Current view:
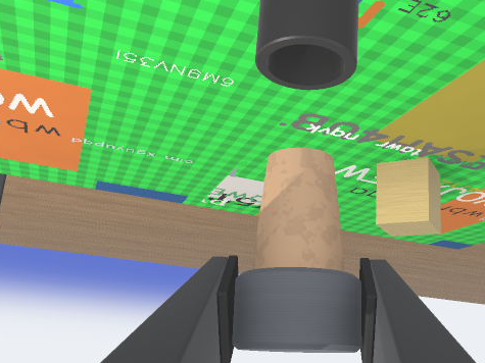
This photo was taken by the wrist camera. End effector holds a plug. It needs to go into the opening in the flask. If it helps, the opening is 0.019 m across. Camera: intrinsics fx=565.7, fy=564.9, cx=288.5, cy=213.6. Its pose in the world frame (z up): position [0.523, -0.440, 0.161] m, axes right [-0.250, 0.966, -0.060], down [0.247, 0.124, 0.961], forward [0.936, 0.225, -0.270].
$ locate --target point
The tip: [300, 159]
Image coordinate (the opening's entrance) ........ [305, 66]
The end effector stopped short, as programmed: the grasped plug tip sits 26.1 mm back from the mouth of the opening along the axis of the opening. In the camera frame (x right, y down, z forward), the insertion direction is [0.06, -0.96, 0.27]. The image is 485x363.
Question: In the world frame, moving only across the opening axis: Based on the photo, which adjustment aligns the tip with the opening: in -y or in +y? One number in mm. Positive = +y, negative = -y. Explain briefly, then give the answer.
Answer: Move right ≈ -0.1 mm, along [-0.25, 0.97, 0.00]
Move away from the camera ≈ 4.8 mm, along [0.97, 0.25, 0.00]
y: -0.1 × 0.97 + 4.8 × 0.25 = 1.1 mm
=> +1.1
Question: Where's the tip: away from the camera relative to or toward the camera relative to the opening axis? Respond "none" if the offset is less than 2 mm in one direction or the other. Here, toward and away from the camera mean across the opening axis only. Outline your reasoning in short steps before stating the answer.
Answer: Tip at [300, 159], opening at [305, 66]
Gap along the axis ≈ 26.1 mm
Pushed straight in, it lands at [306, 55]
Its miss has a component of 10.7 px toward the camera
Scale that way ≈ 2.24 px/mm
Offset = 10.7 / 2.24 = 4.8 mm
=> Toward
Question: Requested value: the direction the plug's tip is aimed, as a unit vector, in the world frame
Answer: [0.00, -0.04, -1.00]
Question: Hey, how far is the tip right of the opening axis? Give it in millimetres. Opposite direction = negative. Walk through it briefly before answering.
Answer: Tip at [300, 159], opening at [305, 66]
Gap along the axis ≈ 26.1 mm
Pushed straight in, it lands at [306, 55]
Its miss has a component of 0.4 px right
Scale that way ≈ 4.21 px/mm
Offset = 0.4 / 4.21 = 0.1 mm
=> +0.1
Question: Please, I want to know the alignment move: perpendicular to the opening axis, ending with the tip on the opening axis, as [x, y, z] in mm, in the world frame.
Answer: [4.7, 1.1, 0.0]
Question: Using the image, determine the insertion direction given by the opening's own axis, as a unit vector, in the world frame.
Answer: [0.00, 0.00, -1.00]
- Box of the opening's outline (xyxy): [266, 44, 345, 85]
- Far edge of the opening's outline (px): [304, 85]
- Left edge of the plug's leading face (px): [268, 159]
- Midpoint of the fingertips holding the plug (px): [298, 289]
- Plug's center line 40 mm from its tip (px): [296, 345]
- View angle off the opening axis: 60 degrees
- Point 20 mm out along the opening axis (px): [301, 142]
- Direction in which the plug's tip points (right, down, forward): [0.03, -0.96, 0.26]
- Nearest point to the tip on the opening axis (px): [299, 167]
